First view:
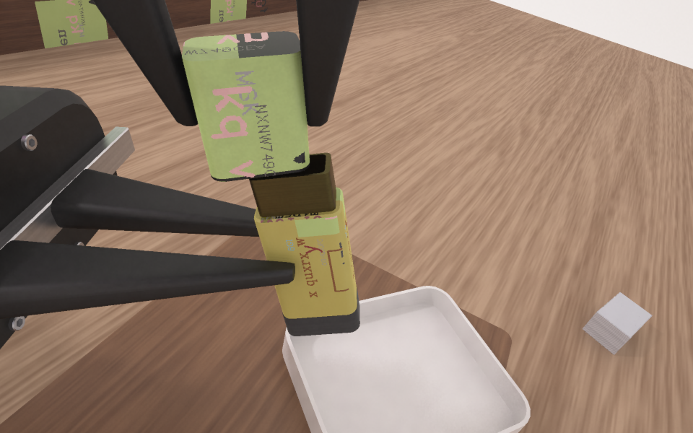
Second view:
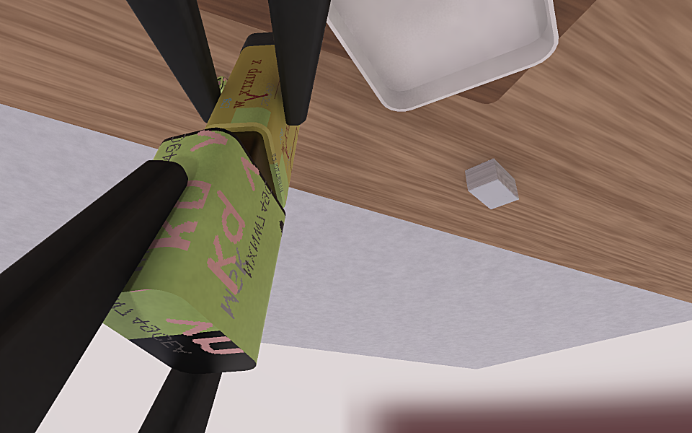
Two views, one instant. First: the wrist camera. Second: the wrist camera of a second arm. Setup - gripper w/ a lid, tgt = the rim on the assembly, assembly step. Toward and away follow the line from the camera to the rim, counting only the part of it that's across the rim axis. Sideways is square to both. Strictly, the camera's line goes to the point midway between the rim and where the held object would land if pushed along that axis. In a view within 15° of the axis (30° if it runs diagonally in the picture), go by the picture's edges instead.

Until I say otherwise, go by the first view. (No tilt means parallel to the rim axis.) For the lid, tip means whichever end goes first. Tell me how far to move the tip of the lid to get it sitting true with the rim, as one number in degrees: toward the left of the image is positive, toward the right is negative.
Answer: -6°
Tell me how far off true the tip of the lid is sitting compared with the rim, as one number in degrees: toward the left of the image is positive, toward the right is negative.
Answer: 6°
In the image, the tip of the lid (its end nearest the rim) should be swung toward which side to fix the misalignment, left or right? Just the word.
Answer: right
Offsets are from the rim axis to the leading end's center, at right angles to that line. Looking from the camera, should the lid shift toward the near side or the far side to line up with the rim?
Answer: Near side
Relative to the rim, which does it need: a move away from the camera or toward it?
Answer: toward
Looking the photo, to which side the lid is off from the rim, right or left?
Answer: Left
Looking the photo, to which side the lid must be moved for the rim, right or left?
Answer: Right
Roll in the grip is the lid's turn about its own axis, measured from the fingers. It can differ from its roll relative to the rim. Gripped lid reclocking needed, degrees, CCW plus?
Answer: -13°
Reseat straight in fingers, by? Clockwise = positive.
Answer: +13°
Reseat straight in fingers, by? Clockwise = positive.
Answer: +13°
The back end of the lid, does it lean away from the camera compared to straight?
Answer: No
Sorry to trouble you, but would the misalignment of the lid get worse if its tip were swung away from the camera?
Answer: Yes
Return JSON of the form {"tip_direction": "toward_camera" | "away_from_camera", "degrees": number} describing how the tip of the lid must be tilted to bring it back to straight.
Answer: {"tip_direction": "toward_camera", "degrees": 5}
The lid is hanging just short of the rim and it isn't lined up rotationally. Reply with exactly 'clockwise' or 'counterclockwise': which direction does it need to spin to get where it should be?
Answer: clockwise
